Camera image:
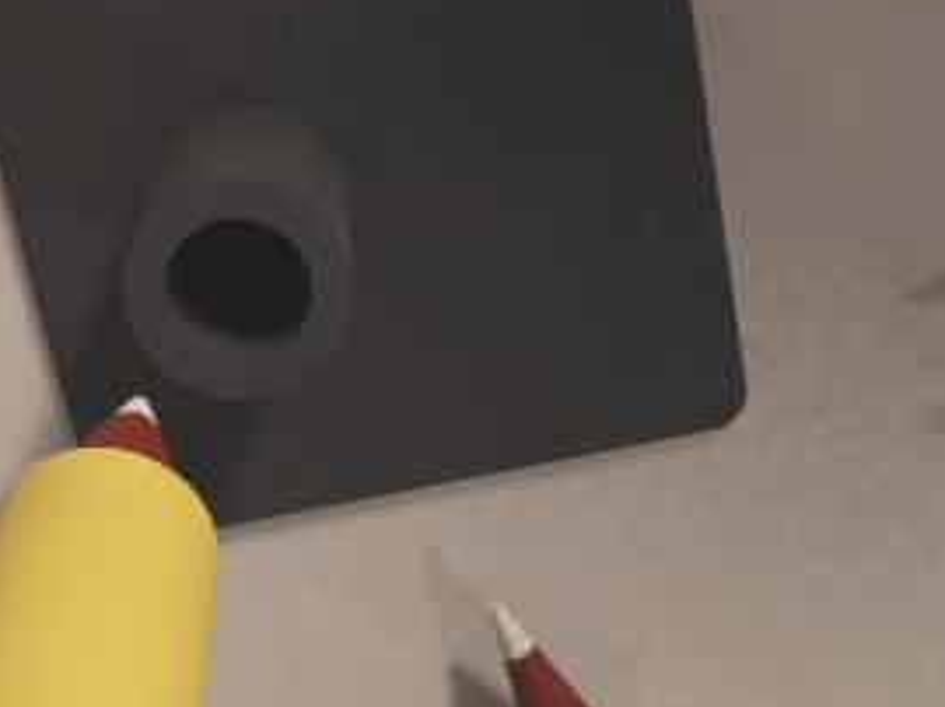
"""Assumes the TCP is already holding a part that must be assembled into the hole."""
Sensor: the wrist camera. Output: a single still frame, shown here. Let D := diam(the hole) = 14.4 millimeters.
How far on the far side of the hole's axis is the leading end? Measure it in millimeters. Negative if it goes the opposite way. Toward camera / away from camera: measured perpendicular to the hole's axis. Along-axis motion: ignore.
-6.3
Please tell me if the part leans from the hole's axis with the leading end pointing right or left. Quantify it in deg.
0°
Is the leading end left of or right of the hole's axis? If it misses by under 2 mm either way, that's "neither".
left
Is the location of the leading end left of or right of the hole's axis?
left
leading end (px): (138, 406)
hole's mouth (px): (237, 291)
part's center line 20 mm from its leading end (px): (111, 517)
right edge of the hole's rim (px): (310, 306)
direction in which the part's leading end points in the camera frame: [-0.03, -0.38, 0.93]
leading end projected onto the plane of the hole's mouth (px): (187, 215)
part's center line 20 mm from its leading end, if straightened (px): (110, 515)
